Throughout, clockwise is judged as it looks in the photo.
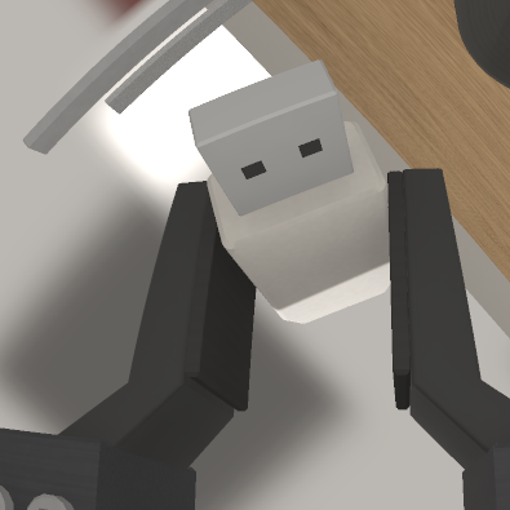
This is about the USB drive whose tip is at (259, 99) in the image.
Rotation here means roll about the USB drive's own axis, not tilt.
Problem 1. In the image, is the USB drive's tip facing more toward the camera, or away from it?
toward
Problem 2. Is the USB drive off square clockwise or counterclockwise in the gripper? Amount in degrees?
counterclockwise, 20°
